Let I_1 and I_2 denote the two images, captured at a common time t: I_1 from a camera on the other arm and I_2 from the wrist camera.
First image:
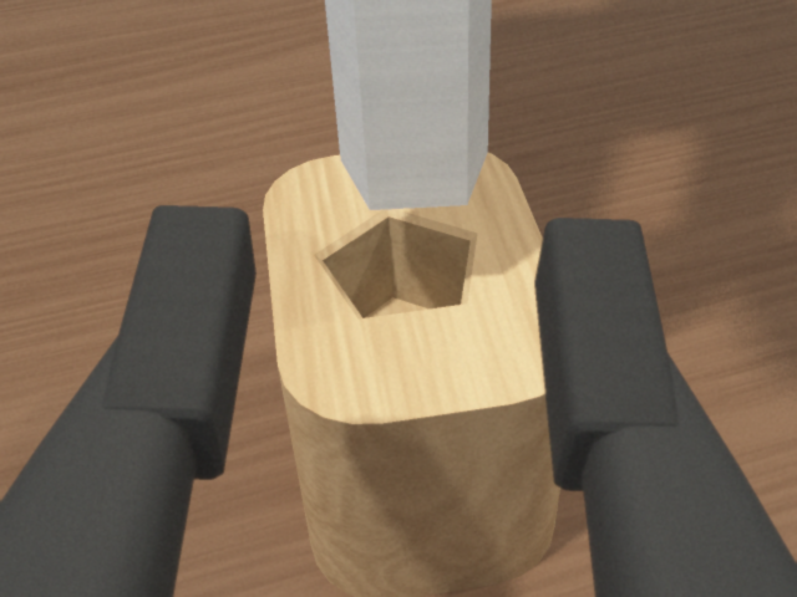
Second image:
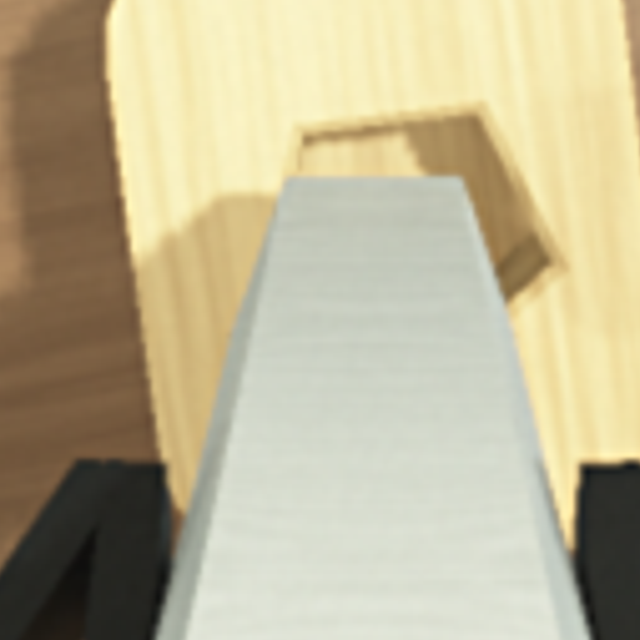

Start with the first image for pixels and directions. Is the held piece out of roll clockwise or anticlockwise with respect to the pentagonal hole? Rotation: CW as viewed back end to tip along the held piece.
clockwise

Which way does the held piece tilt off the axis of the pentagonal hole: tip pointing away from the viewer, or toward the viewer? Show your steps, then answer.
If it were straight, the held piece would be seen about 54° from end-on
It's seen about 56° from end-on
Its back end leans 56 - 54 = 2° away from the viewer, so its tip points toward the viewer
Final answer: toward

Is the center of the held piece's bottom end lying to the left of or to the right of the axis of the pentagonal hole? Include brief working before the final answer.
Tip at (415, 170), pentagonal hole at (400, 261)
Gap along the axis ≈ 15.9 mm
Pushed straight in, it lands at (417, 256)
Its miss has a component of 16.9 px to the right
Scale that way ≈ 6.73 px/mm
Offset = 16.9 / 6.73 = 2.5 mm
Final answer: right

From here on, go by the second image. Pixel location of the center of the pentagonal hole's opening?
(406, 241)

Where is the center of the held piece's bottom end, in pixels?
(372, 290)

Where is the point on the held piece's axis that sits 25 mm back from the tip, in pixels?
(372, 384)

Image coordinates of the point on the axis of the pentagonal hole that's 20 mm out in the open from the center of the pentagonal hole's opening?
(408, 290)

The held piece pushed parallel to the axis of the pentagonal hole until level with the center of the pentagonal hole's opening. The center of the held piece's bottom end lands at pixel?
(374, 251)

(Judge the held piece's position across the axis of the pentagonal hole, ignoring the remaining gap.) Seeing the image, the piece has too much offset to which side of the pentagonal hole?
The left

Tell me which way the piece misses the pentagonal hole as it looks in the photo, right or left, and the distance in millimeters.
Left, 2.5 millimeters

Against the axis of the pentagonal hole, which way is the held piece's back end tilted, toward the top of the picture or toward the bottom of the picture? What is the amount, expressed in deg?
2° down

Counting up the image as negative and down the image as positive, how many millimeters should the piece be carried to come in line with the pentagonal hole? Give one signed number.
-0.8 mm

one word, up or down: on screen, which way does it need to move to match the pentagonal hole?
up
